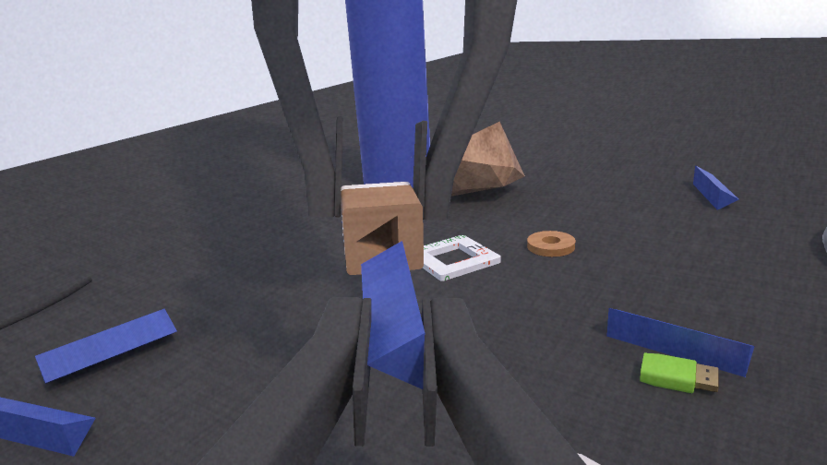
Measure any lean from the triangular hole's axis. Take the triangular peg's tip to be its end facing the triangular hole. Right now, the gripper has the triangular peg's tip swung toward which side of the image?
Right
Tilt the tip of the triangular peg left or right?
Left
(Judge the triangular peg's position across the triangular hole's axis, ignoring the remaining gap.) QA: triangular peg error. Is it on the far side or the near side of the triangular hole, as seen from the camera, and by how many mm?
Far side, 4.3 mm
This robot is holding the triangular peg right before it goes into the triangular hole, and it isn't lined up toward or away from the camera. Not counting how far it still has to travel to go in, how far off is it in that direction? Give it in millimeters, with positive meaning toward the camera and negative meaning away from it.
-4.3 mm
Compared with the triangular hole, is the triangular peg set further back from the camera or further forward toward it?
Further back
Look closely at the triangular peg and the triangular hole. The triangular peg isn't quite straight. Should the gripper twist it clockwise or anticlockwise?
anticlockwise
